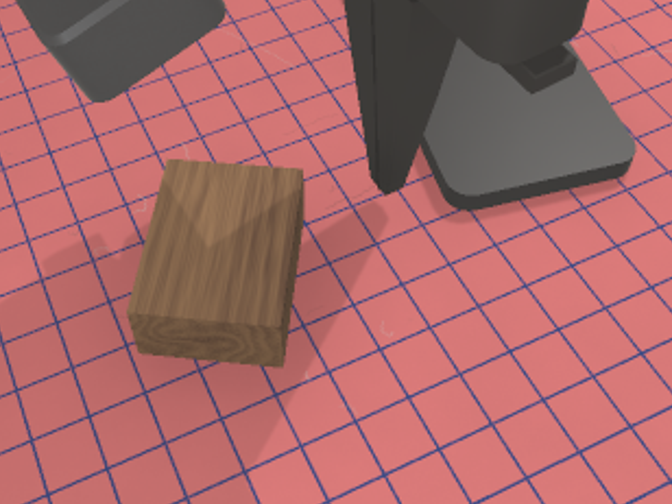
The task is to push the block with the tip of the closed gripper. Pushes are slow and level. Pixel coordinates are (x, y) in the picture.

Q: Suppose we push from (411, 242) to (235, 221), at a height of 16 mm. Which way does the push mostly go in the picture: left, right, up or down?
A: left

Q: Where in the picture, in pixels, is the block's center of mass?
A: (222, 259)

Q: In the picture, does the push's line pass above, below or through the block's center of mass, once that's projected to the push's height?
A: Above it

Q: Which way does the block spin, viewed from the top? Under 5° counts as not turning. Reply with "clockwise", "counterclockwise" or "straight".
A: counterclockwise
